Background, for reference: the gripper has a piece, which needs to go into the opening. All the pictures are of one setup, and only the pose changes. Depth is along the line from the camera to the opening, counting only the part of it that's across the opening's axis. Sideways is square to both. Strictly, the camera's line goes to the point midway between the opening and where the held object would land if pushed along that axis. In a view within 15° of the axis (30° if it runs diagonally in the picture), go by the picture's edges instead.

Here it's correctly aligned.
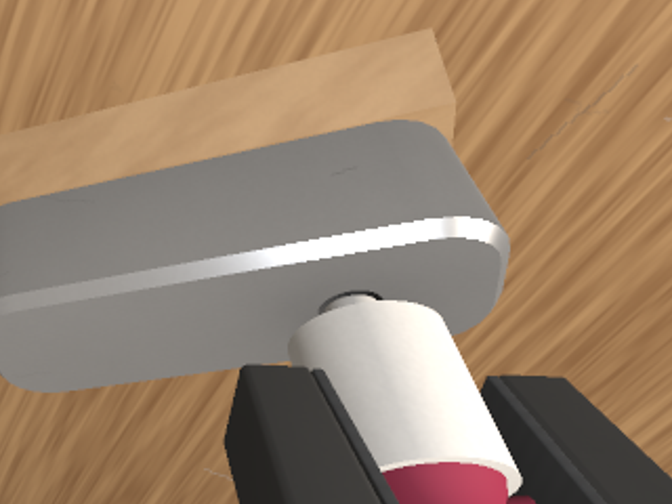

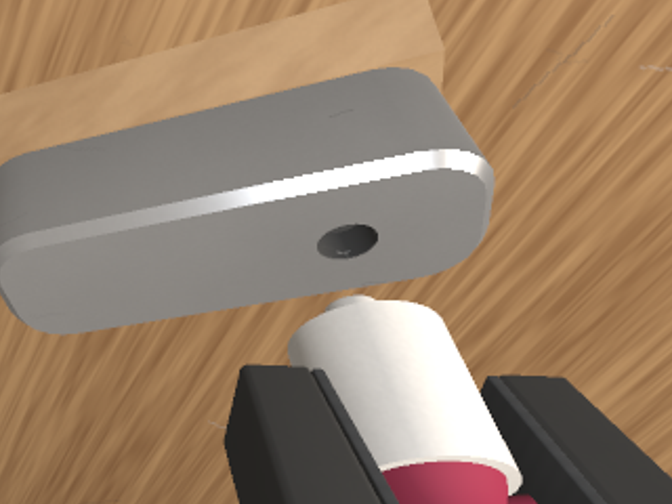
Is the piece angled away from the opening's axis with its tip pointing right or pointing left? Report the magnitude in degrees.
0 deg
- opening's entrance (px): (347, 242)
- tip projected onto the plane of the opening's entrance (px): (325, 246)
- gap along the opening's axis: 12 mm

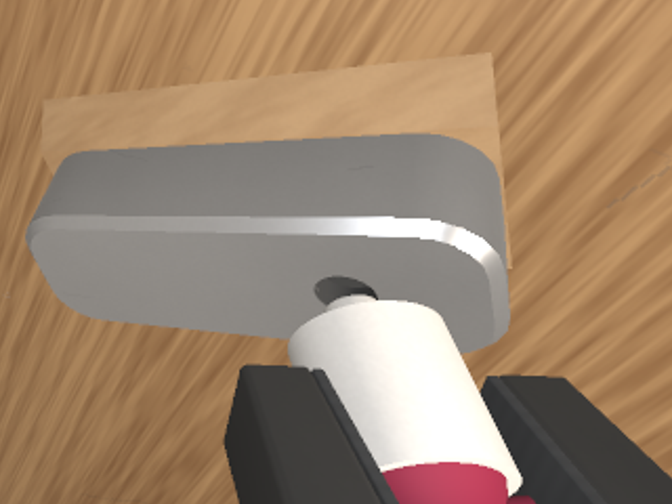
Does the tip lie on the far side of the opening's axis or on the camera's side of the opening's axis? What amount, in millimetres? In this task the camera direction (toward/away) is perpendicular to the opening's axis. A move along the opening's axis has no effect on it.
camera's side, 7 mm
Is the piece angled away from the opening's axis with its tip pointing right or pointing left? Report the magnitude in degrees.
left, 23 deg
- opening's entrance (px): (345, 295)
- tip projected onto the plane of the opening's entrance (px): (355, 270)
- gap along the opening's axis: 8 mm

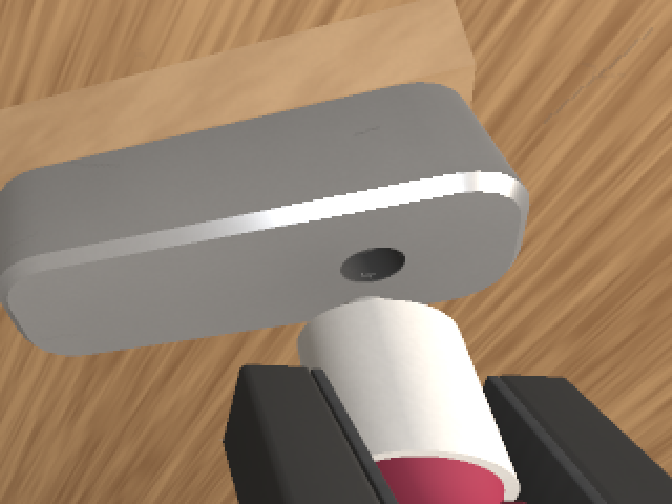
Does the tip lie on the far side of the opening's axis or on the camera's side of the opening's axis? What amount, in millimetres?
far side, 1 mm
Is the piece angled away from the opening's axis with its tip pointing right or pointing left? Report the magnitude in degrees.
right, 5 deg
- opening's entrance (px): (372, 265)
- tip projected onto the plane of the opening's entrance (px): (351, 275)
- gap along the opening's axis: 6 mm

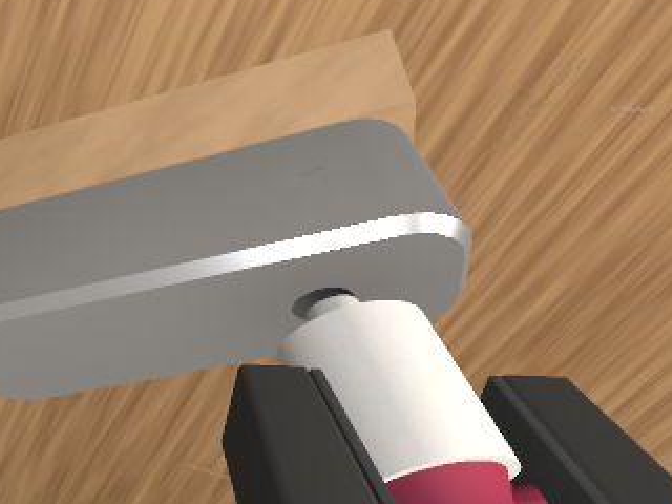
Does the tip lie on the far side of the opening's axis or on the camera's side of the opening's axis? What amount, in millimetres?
camera's side, 2 mm
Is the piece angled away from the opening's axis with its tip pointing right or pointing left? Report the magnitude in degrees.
left, 4 deg
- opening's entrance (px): (323, 304)
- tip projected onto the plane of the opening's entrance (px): (326, 297)
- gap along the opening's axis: 2 mm

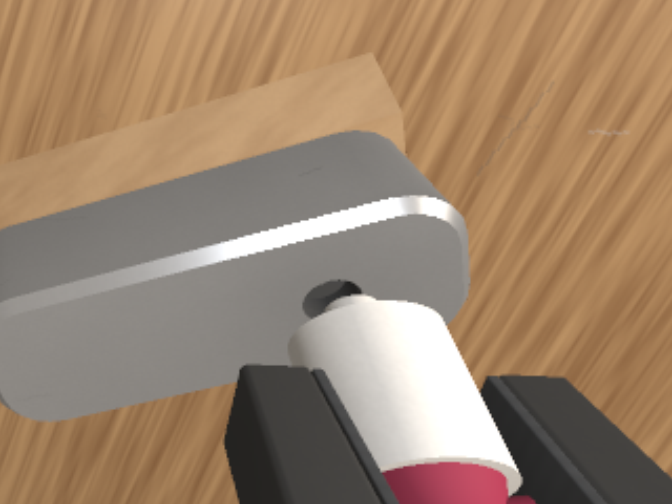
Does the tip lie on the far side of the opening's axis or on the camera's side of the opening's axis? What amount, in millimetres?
camera's side, 3 mm
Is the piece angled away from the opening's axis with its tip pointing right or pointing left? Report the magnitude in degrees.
right, 9 deg
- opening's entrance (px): (332, 301)
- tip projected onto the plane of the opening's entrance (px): (335, 283)
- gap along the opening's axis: 5 mm

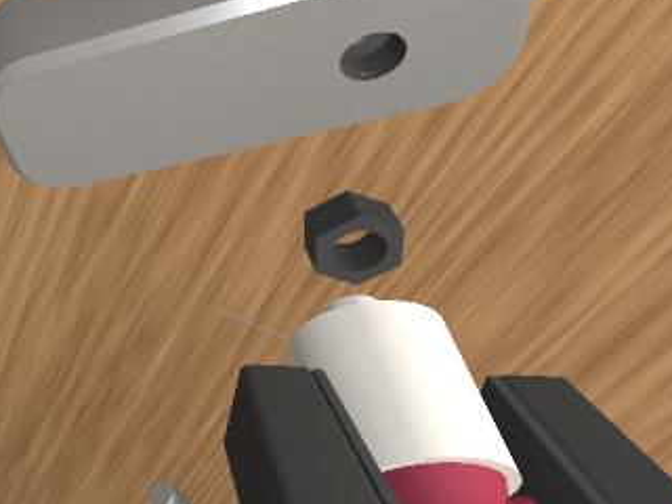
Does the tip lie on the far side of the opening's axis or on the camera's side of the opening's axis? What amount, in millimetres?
far side, 22 mm
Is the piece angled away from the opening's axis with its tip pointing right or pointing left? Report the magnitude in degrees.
0 deg
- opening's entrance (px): (372, 57)
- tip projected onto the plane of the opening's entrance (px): (300, 183)
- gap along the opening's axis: 25 mm

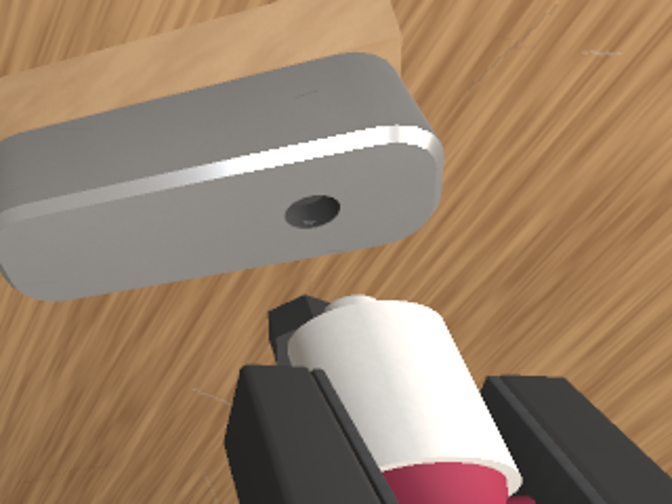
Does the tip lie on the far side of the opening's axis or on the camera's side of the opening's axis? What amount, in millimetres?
camera's side, 4 mm
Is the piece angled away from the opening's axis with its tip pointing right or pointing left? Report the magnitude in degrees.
0 deg
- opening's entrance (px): (312, 212)
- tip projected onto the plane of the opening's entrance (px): (306, 197)
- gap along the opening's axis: 22 mm
